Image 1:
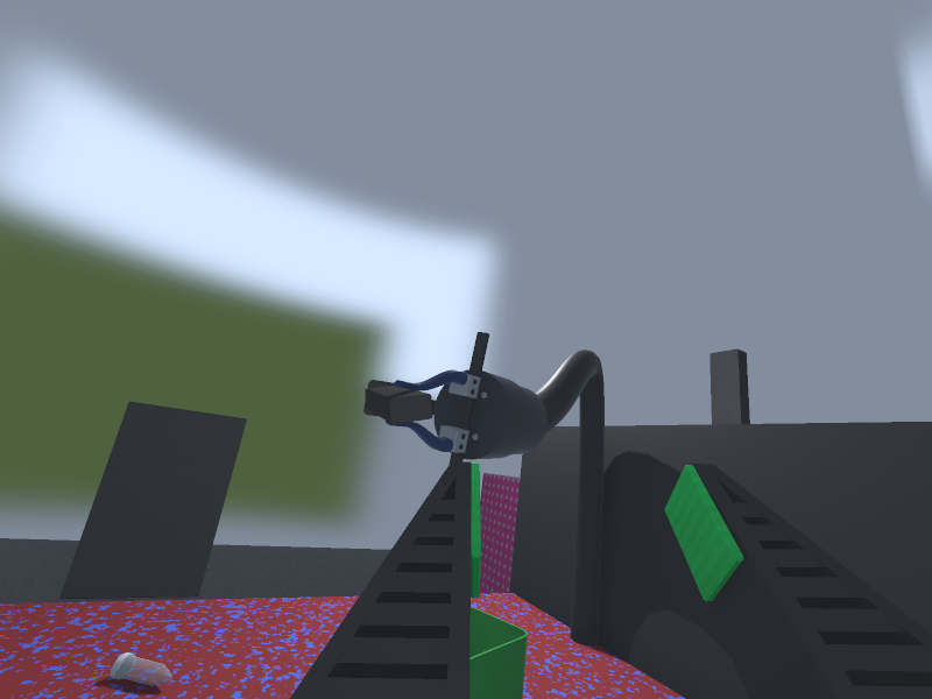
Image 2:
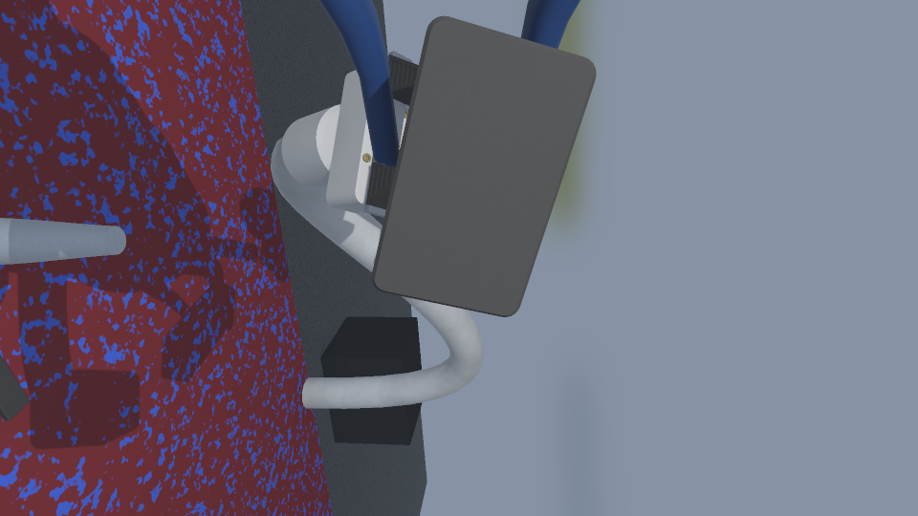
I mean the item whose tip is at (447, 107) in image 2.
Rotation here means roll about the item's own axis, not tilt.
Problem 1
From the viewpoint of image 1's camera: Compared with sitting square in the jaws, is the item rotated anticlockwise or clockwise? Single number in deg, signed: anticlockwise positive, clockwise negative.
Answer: 18

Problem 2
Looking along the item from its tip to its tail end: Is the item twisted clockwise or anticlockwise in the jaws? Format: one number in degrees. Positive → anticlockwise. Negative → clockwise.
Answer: 18

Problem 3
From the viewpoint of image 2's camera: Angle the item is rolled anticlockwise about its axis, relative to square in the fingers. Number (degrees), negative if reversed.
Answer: -18
